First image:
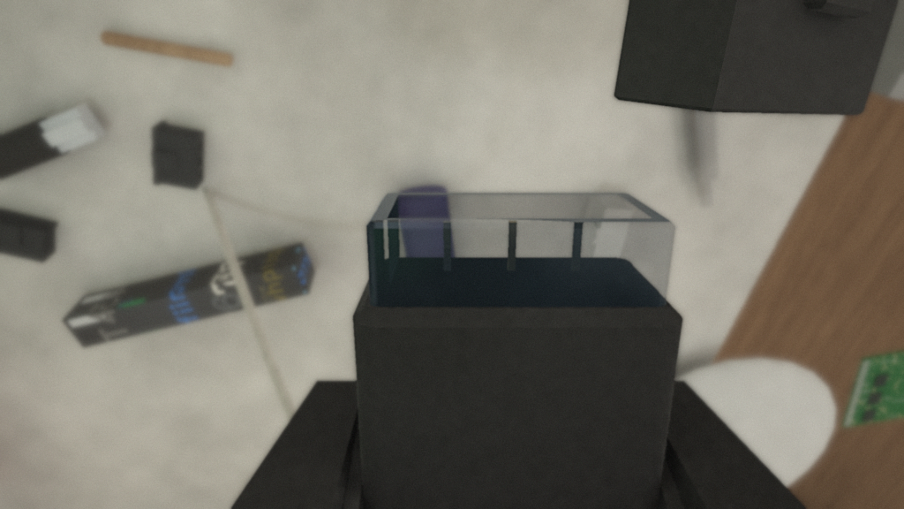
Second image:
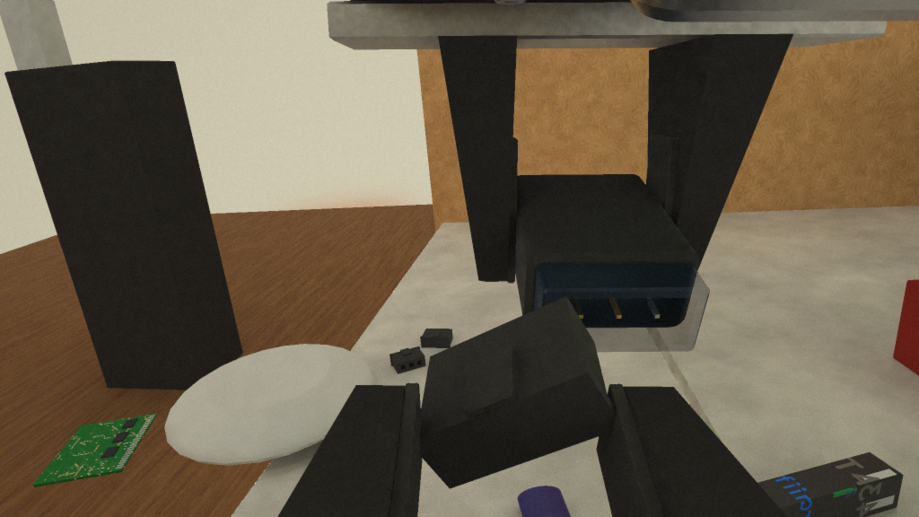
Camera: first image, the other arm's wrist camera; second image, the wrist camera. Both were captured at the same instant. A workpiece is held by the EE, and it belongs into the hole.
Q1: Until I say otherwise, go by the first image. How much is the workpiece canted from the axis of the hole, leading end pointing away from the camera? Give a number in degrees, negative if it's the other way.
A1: 1

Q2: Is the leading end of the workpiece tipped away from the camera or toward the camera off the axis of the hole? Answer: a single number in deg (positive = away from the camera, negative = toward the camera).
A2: 1

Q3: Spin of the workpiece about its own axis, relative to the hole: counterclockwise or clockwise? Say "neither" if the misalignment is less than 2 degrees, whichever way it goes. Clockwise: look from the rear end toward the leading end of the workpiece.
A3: Counterclockwise

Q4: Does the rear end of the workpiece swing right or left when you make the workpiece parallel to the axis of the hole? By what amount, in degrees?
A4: Left, 4 degrees

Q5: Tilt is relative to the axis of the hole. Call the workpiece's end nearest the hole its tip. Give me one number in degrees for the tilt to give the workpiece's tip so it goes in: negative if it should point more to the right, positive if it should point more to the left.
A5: -4°

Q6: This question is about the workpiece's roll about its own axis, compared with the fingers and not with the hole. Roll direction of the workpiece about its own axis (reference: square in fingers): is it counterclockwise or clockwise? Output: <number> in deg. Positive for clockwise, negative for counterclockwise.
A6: -31
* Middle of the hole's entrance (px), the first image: (513,205)
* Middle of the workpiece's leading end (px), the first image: (743,108)
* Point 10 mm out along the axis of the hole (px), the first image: (517,90)
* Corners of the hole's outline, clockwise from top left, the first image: (398,194), (618,194), (651,218), (387,218)
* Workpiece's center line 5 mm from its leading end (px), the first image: (759,42)
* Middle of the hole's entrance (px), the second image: (621,322)
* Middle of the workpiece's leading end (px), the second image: (510,348)
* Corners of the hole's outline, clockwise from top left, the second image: (553,298), (698,297), (685,345), (548,346)
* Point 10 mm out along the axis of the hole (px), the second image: (640,368)
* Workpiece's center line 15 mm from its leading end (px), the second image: (512,432)
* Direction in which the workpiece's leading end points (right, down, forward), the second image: [0.06, -0.48, 0.87]
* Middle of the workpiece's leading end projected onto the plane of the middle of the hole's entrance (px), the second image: (505,309)
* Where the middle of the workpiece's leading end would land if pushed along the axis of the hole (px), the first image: (727,212)

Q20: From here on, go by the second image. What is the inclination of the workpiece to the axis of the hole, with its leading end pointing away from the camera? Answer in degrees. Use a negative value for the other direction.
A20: 3

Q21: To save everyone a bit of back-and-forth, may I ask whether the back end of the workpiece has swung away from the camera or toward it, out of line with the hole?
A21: Toward

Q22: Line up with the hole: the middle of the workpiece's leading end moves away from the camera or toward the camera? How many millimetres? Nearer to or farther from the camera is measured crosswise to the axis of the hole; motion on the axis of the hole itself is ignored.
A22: Away, 7.9 mm

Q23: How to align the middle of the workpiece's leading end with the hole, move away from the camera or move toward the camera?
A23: Away
